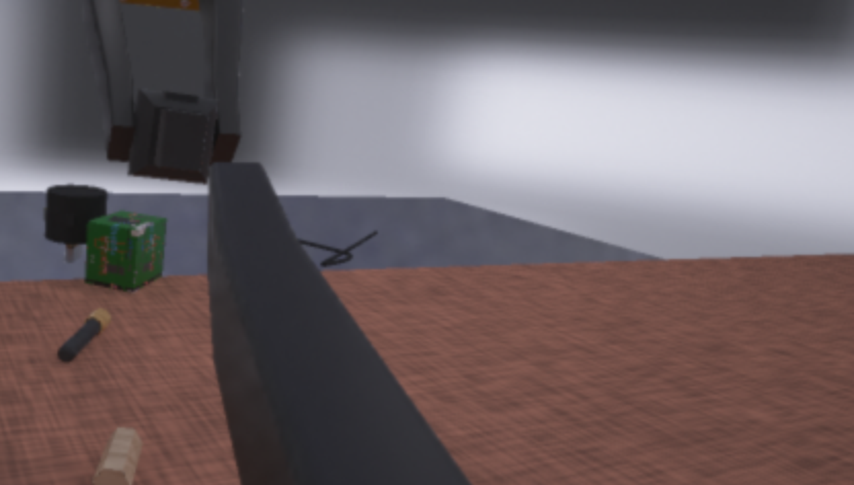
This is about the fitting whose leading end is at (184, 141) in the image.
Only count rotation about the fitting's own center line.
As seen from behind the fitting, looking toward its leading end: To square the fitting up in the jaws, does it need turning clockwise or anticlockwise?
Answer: Clockwise
